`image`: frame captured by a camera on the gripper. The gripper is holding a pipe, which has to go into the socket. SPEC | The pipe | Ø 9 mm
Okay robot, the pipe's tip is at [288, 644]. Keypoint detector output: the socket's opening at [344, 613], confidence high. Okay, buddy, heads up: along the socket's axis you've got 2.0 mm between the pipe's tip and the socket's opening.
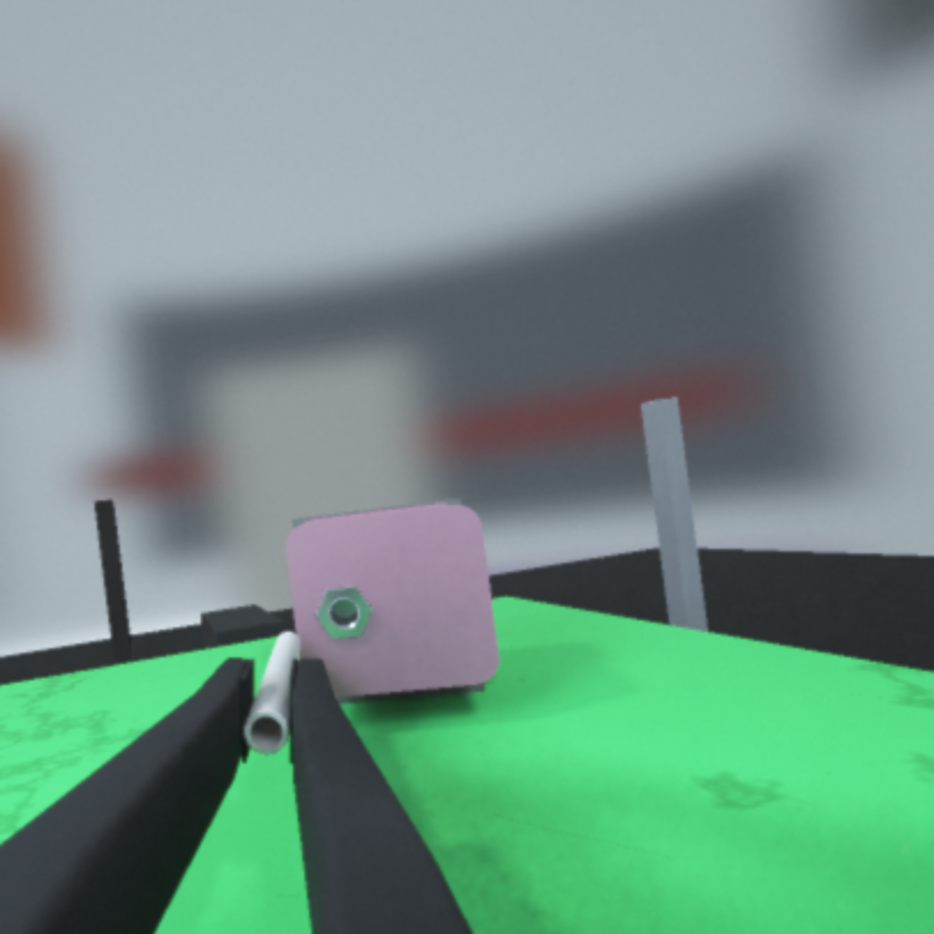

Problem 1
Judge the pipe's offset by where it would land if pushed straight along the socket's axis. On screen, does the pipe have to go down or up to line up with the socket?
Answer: Up
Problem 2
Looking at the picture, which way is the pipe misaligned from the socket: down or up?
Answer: Down
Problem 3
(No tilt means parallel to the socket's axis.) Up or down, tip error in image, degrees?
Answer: Down 3°
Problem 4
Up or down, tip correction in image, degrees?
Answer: Up 3°
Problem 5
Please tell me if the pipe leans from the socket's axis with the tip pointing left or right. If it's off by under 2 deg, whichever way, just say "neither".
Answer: Left
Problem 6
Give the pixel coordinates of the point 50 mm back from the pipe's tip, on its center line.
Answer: [281, 674]
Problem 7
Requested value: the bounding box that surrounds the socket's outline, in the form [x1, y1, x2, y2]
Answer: [330, 599, 358, 627]
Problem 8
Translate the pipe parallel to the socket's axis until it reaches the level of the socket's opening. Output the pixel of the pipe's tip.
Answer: [289, 643]
